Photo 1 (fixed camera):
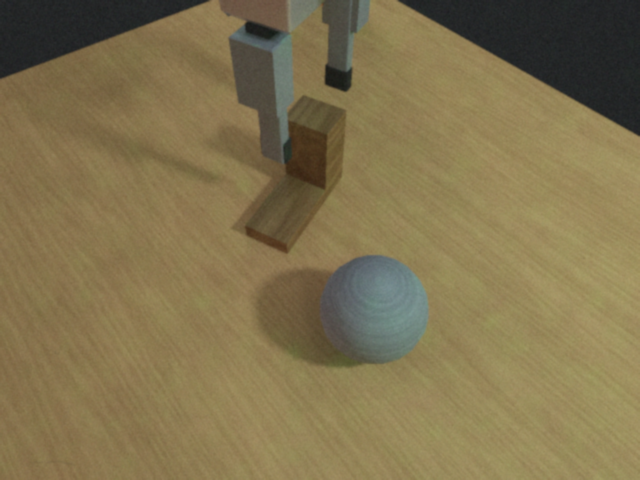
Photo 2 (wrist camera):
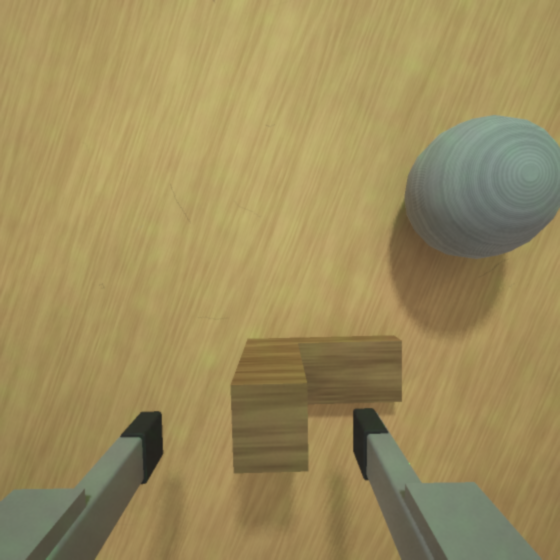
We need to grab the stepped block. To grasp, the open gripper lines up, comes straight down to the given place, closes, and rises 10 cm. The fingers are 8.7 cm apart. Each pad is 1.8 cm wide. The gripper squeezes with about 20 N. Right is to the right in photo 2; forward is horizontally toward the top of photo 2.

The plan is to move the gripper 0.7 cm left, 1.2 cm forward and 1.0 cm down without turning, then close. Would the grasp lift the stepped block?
Yes

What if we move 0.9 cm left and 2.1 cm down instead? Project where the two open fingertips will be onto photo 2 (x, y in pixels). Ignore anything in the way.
[160, 410] and [326, 408]

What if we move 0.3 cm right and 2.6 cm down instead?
[185, 406] and [346, 403]
